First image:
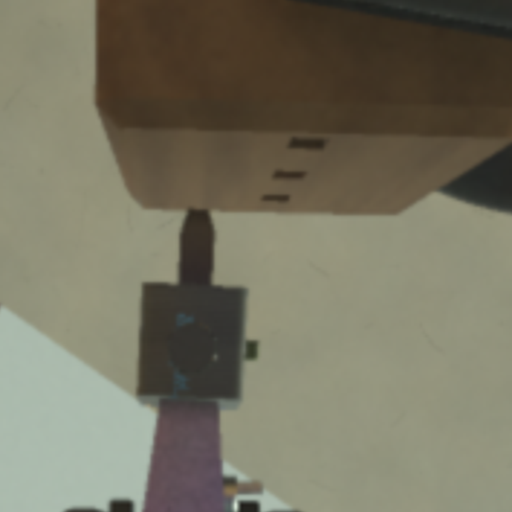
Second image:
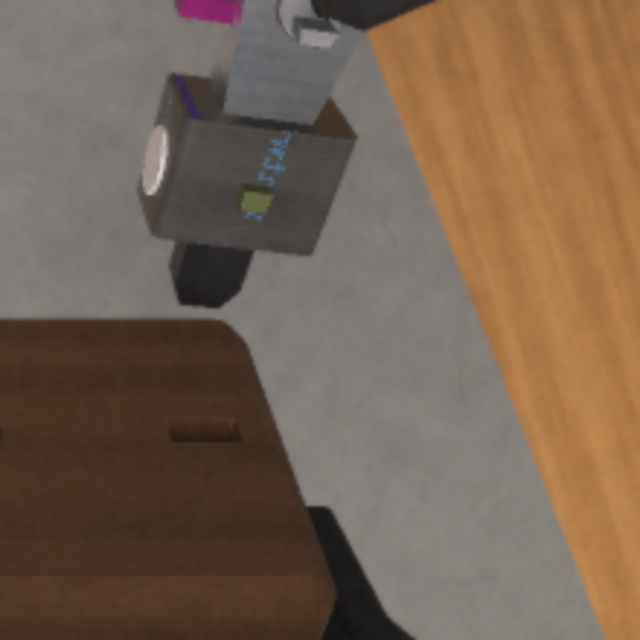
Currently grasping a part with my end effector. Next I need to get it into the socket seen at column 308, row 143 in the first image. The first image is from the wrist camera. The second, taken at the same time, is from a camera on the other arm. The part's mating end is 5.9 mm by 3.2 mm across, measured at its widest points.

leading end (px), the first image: x=198, y=213
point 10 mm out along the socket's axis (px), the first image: x=304, y=254
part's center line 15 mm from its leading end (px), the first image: x=190, y=375
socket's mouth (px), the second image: x=203, y=429
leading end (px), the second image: x=196, y=301
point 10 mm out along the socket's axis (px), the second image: x=224, y=330
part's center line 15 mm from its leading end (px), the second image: x=249, y=137
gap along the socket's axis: 6.5 mm
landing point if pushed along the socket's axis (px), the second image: x=184, y=362
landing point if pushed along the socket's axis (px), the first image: x=200, y=140
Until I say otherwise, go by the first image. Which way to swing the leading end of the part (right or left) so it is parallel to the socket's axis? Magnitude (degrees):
1.2° left
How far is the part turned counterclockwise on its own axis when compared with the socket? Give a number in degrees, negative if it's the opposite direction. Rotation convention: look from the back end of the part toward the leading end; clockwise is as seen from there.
0.0
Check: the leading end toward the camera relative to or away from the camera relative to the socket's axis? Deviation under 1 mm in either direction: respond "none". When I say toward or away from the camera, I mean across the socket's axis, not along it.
none
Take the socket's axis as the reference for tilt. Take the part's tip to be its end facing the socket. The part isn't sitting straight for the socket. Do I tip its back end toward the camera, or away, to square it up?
Away
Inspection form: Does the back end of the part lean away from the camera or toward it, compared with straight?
The back end leans 6.9° toward the camera.
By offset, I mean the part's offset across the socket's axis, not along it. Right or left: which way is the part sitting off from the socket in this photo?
left
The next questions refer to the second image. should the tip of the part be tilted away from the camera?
yes
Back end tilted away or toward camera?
away
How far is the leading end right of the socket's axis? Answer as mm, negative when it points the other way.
-2.8
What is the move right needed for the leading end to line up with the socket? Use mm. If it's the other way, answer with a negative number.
2.8
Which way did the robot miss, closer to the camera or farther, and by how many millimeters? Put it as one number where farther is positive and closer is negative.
+9.7 mm
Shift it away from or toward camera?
Toward
